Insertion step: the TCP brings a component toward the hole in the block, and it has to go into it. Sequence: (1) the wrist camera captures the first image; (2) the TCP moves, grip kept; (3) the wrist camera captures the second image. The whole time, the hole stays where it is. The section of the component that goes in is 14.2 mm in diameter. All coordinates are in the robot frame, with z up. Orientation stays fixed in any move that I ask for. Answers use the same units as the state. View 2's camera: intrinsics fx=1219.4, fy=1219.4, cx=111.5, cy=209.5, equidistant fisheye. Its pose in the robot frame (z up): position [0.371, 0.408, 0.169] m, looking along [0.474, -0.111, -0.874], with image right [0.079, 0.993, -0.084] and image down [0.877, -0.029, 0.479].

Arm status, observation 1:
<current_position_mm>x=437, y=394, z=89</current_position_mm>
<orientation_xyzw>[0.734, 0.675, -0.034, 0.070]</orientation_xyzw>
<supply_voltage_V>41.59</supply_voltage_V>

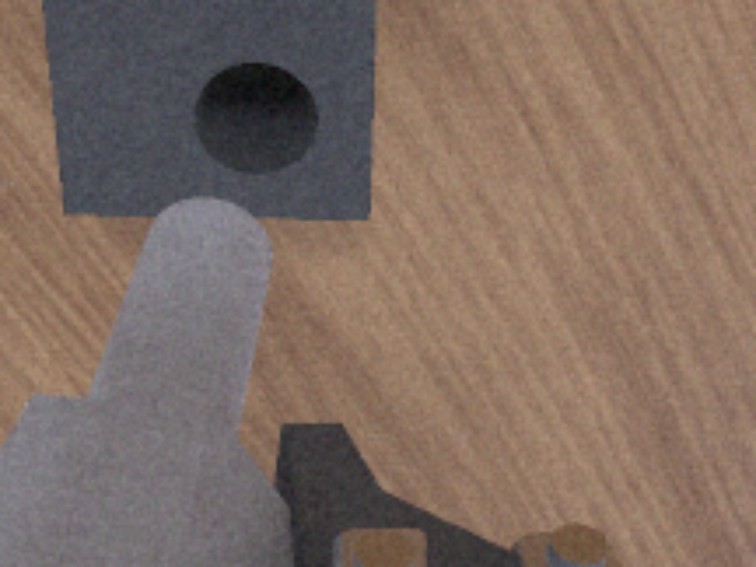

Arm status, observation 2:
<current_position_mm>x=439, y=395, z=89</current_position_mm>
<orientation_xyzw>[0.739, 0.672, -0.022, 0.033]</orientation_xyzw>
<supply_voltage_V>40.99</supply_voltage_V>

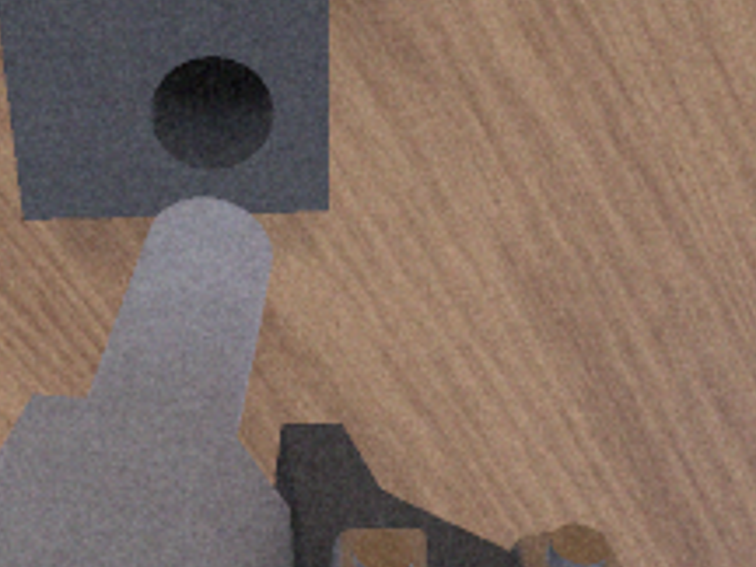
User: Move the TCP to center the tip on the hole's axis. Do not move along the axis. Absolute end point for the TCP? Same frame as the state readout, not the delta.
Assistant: x=433, y=395, z=89
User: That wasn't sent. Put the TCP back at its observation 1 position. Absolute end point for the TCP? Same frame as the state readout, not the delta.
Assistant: x=437, y=394, z=89
